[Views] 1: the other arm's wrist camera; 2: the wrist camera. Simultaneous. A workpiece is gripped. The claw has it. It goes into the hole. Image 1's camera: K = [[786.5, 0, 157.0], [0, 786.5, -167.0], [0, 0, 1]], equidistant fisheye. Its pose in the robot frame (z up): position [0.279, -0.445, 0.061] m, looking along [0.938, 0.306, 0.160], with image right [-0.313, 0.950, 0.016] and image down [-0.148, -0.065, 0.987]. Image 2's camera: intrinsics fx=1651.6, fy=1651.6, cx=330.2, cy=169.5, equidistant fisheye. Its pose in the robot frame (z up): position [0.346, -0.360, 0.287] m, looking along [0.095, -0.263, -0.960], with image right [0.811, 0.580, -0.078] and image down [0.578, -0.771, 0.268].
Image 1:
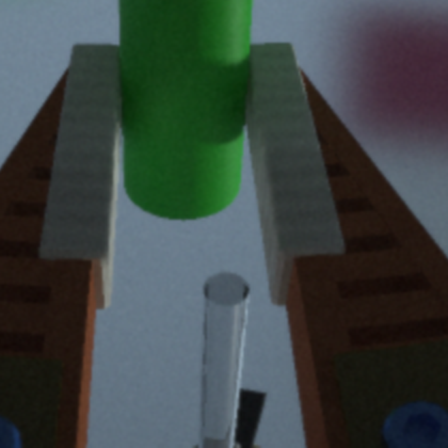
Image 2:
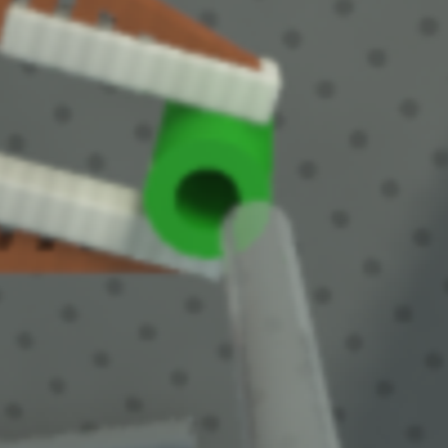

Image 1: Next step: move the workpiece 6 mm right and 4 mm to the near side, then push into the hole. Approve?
No. That move goes the wrong way. Swing the workpiece's rear end 4 deg to the near side, pivoting on its tip. Shift the workpiece 6 mm left and 4 mm to the near side. Then slide it straight in.
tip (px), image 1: (226, 289)
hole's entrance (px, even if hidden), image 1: (182, 180)
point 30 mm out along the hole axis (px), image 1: (178, 330)
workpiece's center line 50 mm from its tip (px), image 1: (216, 437)
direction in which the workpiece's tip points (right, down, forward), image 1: [-0.02, -0.94, -0.34]
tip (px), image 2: (256, 234)
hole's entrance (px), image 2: (207, 199)
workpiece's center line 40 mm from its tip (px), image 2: (288, 431)
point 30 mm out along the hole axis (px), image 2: (193, 308)
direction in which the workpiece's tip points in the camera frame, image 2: [-0.10, -0.31, 0.94]
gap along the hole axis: 25 mm
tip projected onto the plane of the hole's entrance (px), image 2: (259, 152)
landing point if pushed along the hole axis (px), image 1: (236, 159)
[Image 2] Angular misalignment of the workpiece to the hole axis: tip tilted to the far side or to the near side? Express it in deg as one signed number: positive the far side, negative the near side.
1
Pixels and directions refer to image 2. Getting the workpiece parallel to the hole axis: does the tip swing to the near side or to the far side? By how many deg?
near side, 1 deg
